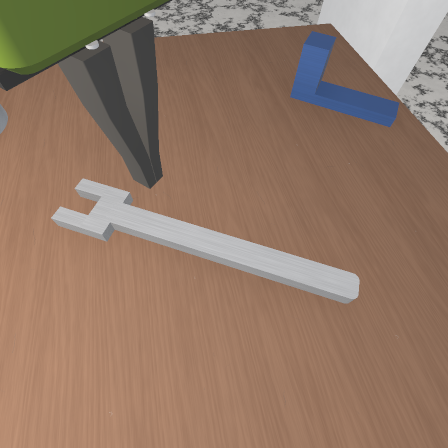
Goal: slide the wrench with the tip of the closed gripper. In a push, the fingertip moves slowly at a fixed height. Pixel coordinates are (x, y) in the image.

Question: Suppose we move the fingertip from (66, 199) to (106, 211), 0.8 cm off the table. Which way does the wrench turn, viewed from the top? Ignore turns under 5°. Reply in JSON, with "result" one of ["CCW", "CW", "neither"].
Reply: {"result": "neither"}
